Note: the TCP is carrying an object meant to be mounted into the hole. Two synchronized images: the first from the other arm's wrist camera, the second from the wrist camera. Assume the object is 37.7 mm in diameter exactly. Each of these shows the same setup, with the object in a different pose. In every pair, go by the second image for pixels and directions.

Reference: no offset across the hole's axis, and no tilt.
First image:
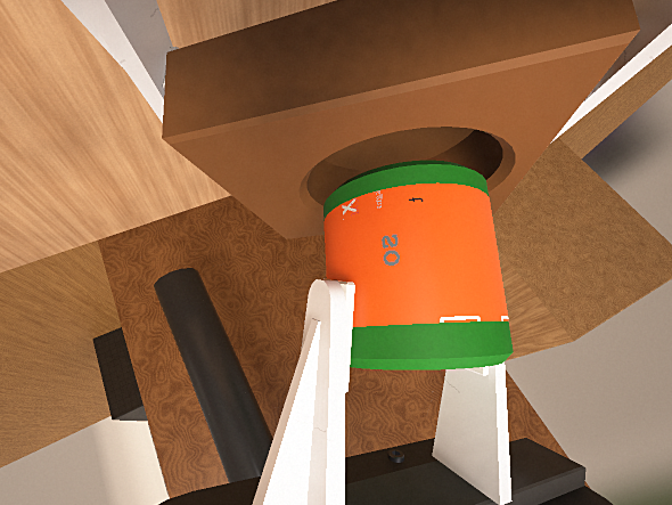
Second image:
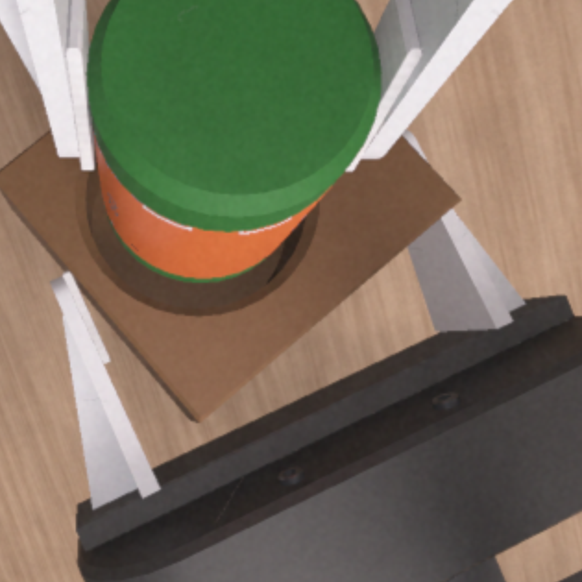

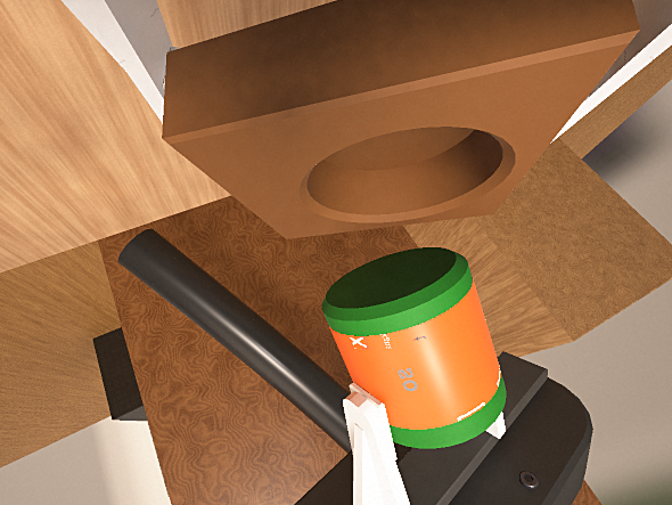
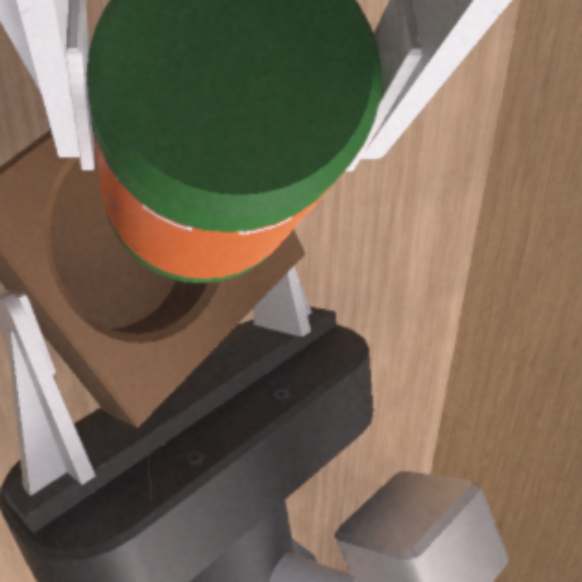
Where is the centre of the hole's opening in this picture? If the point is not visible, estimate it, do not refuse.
x=145, y=237
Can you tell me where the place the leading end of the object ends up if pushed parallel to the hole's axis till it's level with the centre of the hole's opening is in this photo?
x=146, y=203
